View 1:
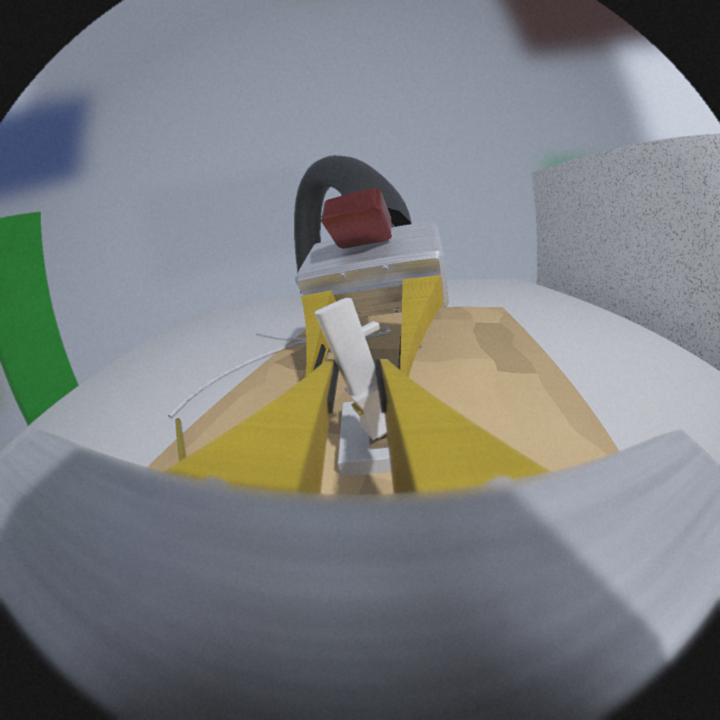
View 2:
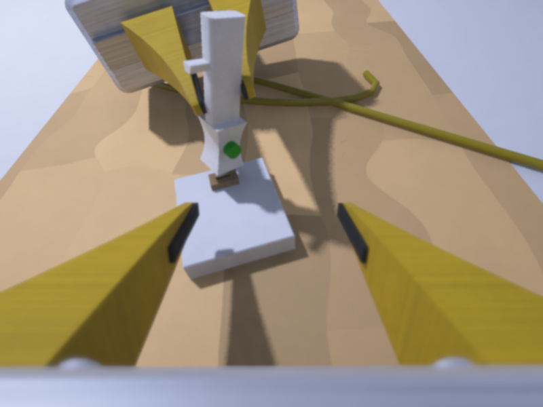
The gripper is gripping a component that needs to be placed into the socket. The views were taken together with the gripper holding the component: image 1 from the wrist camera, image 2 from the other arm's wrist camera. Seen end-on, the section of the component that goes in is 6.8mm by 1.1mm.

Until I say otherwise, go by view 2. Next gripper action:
Tilt the component's tail end 13 degrees to the left, pivoting on its tip. Roll it 25 degrees clockwise, as seen from its tail end. Then push it straight in.

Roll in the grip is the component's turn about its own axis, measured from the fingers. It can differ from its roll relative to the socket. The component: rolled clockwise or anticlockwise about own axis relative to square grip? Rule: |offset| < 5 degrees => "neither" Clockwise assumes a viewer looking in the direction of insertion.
anticlockwise

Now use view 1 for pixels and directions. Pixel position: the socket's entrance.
(383, 437)

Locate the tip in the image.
(383, 434)

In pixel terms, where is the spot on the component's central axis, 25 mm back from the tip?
(367, 395)

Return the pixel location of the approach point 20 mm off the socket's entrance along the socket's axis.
(380, 404)

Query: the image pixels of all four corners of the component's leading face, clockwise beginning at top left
(377, 437), (388, 430), (389, 431), (378, 438)

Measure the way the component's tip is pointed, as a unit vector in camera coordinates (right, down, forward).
[0.32, 0.85, 0.42]

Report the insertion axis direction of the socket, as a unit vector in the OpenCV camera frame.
[0.11, 0.91, 0.40]

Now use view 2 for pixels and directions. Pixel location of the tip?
(222, 174)

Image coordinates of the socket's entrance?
(223, 176)

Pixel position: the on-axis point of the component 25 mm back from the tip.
(222, 128)

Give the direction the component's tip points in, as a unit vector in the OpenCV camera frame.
[-0.12, 0.71, 0.69]

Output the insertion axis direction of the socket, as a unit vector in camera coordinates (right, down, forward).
[0.08, 0.64, 0.76]

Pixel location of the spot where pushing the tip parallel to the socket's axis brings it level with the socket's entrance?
(222, 176)

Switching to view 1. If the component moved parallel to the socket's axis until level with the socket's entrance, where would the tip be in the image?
(383, 437)
